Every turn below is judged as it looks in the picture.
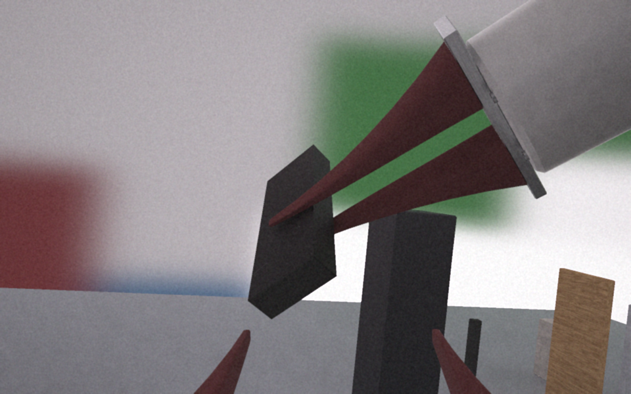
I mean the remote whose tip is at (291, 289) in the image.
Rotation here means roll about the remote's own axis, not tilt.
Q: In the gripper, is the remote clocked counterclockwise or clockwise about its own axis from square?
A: Counterclockwise
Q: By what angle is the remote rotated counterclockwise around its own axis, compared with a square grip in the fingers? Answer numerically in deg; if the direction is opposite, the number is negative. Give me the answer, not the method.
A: +5
